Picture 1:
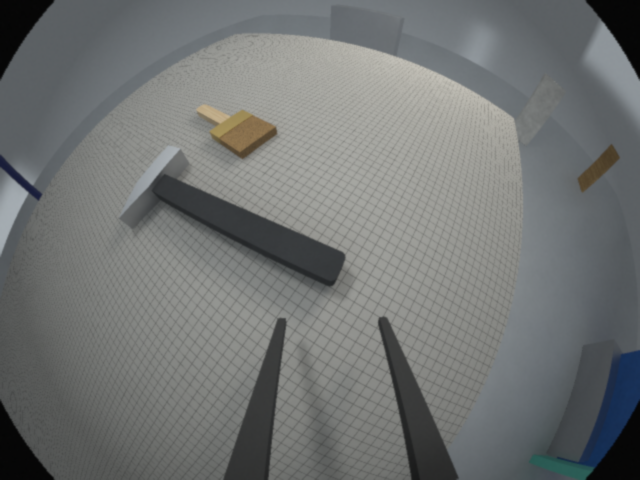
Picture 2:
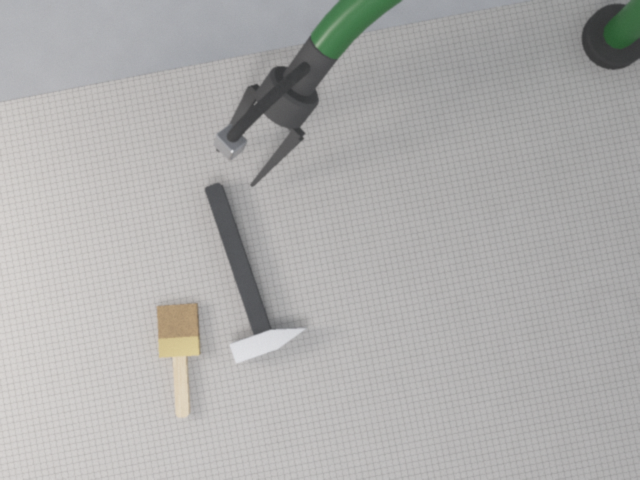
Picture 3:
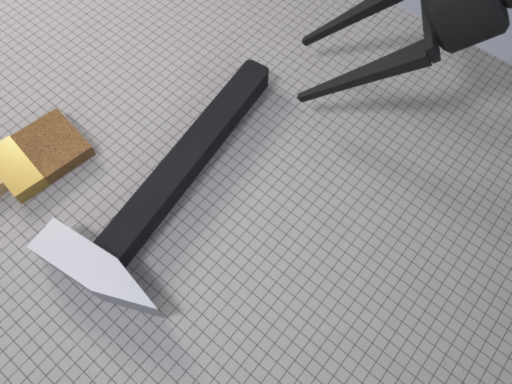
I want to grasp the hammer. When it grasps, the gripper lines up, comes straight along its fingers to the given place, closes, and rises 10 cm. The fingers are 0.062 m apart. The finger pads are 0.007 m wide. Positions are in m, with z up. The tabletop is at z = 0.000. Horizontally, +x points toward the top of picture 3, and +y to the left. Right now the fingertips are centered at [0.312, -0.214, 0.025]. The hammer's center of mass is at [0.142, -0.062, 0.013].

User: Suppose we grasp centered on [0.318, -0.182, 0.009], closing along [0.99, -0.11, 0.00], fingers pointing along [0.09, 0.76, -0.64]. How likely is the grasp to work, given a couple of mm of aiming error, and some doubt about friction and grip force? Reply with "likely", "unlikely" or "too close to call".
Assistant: unlikely

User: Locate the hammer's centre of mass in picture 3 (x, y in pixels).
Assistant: [104, 252]
